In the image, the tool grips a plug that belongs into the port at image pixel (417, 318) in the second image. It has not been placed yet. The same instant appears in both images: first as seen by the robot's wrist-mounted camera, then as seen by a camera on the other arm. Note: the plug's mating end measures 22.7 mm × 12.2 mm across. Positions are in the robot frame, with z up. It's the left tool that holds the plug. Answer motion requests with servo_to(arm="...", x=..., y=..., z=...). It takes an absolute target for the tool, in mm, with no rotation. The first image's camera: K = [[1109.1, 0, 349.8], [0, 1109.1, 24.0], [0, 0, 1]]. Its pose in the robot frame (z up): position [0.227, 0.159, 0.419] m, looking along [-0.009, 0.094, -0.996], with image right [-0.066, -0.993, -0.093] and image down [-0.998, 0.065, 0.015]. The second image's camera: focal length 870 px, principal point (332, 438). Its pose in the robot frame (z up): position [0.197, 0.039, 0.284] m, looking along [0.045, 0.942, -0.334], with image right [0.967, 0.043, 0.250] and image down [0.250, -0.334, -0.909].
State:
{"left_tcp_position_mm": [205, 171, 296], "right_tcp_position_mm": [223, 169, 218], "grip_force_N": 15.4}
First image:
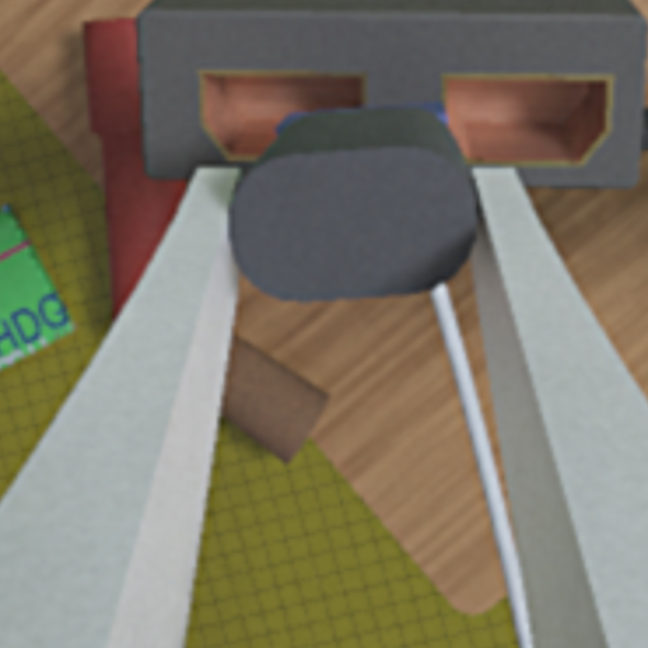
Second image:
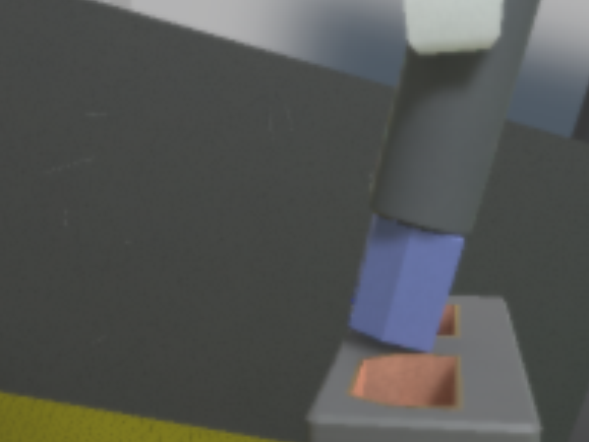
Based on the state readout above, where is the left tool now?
[205, 171, 296]
